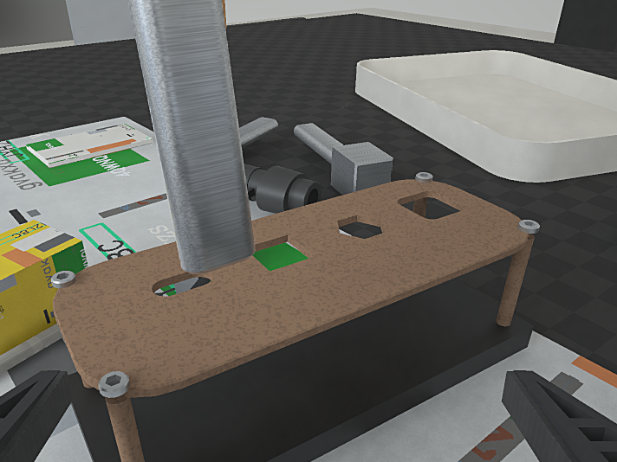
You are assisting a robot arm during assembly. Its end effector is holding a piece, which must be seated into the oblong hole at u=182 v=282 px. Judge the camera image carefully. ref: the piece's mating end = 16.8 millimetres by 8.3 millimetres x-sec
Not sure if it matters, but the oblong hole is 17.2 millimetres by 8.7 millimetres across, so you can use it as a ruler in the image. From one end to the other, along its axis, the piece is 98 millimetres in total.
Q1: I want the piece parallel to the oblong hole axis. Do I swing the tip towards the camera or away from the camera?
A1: Away
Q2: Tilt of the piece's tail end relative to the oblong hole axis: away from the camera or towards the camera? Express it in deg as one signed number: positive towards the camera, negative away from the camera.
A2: -9.1
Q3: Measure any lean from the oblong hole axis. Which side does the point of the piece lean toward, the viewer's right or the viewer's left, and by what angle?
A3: The viewer's right, 3.8°
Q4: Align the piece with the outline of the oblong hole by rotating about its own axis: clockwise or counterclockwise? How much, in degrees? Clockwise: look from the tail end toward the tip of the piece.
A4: Clockwise, 0.3°
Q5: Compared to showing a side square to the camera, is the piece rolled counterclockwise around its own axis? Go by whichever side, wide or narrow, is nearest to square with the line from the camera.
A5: Yes
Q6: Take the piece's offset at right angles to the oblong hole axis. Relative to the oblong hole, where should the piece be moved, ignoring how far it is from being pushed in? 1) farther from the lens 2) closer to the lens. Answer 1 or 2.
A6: 1
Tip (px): (219, 262)
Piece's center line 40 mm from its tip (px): (186, 65)
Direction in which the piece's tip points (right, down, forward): [0.10, 0.91, 0.41]
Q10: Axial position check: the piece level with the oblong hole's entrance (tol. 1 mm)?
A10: No
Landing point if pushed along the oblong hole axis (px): (226, 339)
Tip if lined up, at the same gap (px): (173, 211)
